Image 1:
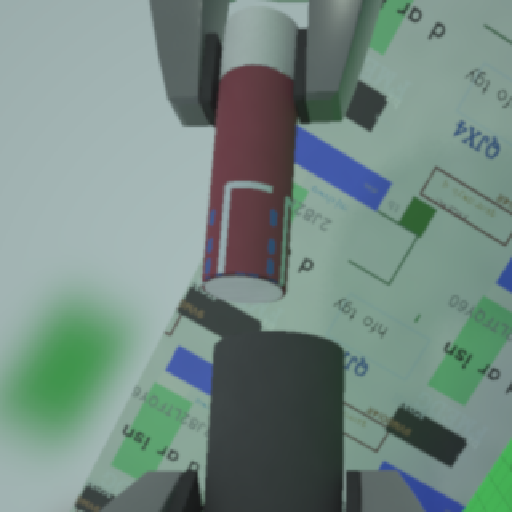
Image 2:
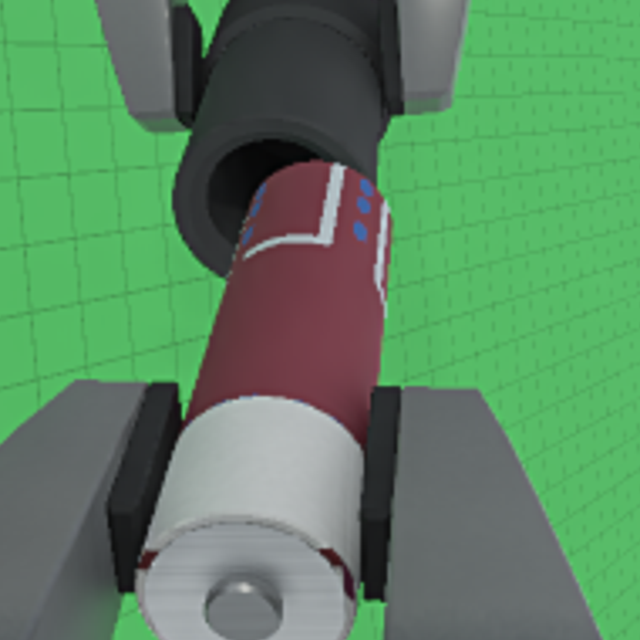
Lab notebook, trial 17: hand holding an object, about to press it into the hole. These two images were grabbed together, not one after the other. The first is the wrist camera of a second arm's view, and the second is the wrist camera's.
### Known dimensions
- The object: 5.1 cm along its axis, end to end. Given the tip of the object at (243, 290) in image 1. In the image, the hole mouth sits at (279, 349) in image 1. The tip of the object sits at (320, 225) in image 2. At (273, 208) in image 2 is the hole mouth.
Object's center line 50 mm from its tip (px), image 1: (263, 35)
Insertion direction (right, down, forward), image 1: [-0.02, 0.97, -0.25]
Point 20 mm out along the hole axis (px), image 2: (252, 313)
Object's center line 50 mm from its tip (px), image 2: (245, 602)
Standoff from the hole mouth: 9.4 mm
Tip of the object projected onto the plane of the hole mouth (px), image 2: (326, 181)
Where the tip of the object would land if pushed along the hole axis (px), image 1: (241, 345)
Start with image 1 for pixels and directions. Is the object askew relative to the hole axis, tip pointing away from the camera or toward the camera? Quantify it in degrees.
Away, 1°
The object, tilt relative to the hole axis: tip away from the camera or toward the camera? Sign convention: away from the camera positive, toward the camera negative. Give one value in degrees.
+1
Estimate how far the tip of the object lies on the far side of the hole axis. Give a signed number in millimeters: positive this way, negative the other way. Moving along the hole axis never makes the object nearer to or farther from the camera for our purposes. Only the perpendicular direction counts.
-1.8
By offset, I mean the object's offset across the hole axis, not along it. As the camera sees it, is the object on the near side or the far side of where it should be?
the near side
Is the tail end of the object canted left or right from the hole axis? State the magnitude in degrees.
Right, 1°
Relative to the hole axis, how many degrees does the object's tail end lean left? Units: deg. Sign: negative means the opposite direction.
-1
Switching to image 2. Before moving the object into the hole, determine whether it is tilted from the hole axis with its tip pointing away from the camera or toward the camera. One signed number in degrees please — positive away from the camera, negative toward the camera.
+1
